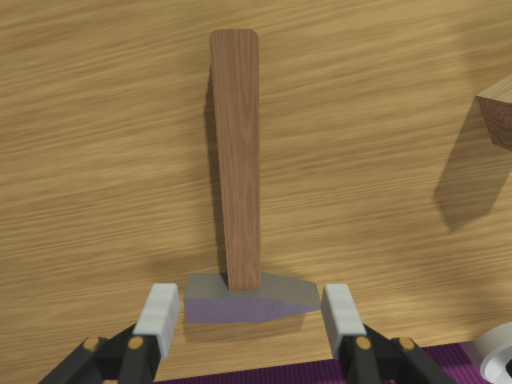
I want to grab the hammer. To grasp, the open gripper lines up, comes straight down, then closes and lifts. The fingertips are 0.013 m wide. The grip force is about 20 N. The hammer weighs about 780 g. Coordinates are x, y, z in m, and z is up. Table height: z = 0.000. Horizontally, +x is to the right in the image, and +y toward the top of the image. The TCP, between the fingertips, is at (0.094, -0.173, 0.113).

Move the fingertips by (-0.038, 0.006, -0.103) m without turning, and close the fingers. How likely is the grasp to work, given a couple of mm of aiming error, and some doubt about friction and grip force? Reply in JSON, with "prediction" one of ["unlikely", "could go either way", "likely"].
{"prediction": "unlikely"}

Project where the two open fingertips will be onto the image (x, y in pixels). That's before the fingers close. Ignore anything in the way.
(159, 184) and (244, 185)

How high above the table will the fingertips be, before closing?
0.010 m
